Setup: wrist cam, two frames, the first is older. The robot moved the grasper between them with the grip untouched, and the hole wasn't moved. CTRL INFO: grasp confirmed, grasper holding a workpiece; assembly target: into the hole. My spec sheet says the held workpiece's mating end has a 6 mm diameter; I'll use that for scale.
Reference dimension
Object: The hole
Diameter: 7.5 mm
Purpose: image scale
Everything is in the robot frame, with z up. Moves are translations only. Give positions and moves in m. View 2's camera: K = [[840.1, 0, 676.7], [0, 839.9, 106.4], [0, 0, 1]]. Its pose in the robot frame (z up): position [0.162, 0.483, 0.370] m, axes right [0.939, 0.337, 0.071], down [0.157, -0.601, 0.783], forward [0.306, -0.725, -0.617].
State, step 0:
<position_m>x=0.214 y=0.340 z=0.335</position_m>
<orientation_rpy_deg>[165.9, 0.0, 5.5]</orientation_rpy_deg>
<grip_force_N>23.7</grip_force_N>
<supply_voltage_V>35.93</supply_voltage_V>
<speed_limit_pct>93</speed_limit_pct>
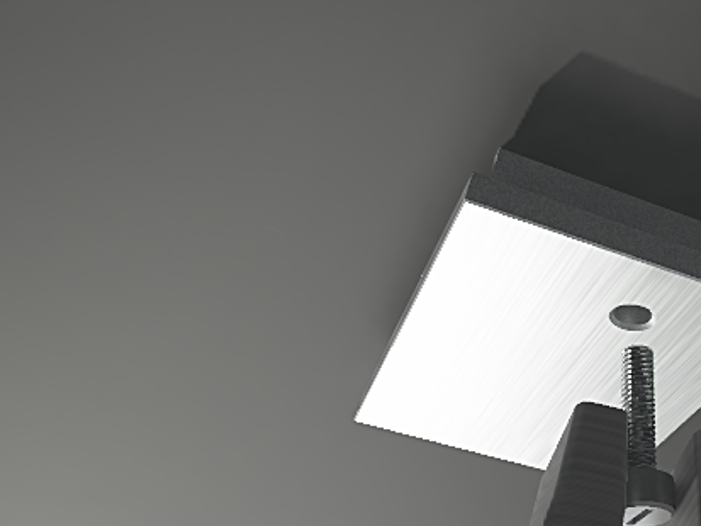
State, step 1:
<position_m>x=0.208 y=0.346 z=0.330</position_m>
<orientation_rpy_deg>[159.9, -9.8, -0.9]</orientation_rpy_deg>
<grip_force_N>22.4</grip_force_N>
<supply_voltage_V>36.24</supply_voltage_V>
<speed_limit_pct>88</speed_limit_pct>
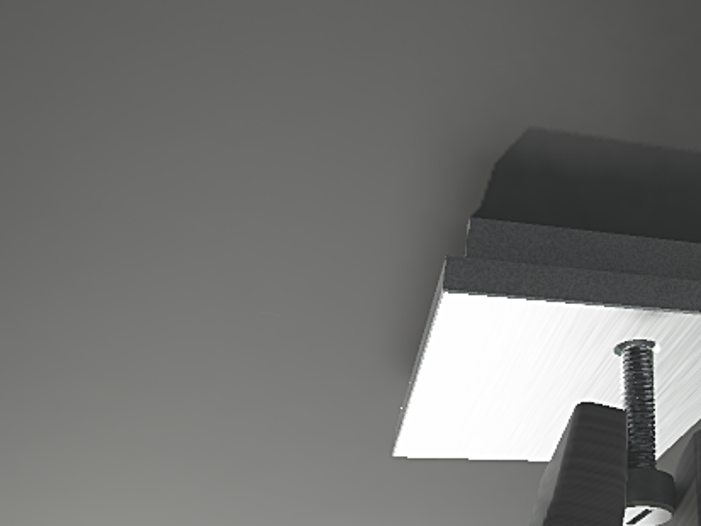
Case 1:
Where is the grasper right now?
x=0.208 y=0.346 z=0.330

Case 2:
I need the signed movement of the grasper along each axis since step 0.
x=-0.006 y=0.006 z=-0.005
